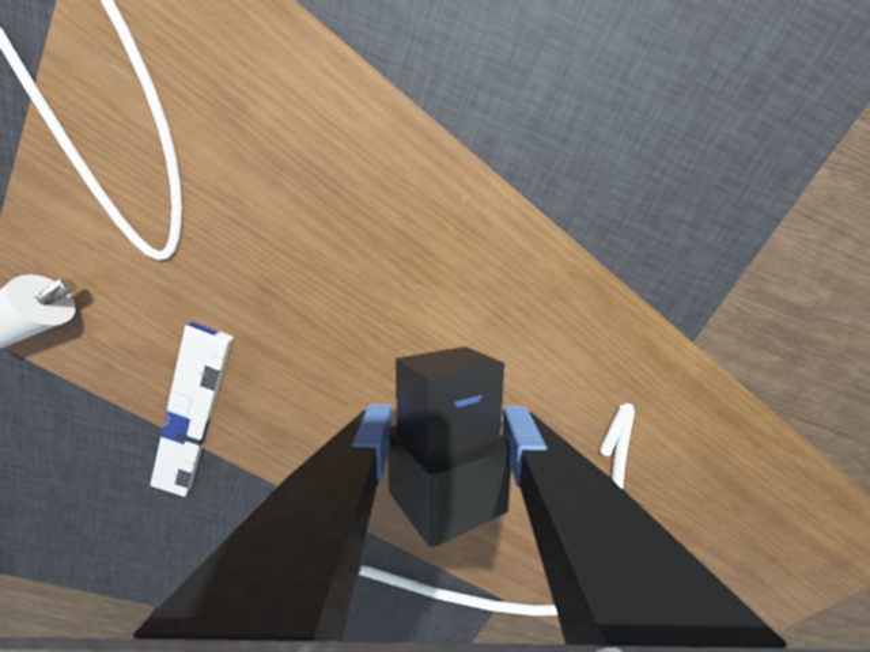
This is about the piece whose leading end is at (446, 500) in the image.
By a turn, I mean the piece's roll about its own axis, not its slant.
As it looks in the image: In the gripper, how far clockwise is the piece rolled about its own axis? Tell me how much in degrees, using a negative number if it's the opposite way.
-31.7

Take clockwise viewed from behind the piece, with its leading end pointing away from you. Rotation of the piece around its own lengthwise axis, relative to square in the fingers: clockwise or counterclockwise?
Counterclockwise

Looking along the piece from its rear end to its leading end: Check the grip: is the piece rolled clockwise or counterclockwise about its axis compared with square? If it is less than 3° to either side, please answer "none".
Counterclockwise
